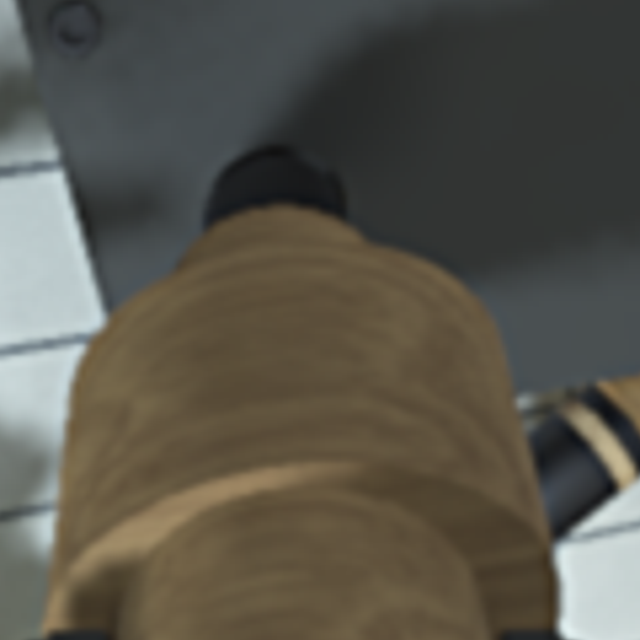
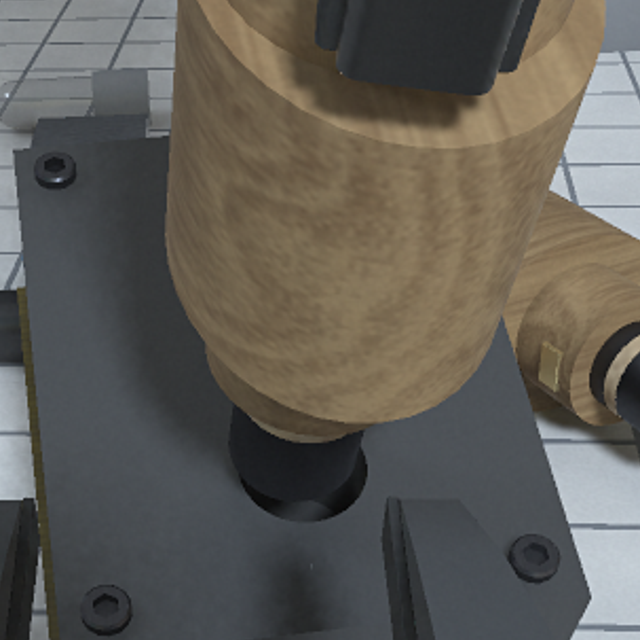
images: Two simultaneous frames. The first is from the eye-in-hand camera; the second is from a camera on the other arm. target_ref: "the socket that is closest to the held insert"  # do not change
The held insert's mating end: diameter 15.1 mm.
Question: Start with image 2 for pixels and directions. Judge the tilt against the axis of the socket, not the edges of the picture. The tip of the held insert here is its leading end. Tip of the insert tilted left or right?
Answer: Left

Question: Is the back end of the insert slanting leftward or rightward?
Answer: It slants rightward.

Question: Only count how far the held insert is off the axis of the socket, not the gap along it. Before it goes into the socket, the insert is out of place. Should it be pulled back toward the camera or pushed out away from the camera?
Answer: Pushed out

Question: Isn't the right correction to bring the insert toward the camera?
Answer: No

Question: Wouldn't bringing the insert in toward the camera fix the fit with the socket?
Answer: No

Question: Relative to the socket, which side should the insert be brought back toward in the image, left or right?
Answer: Right
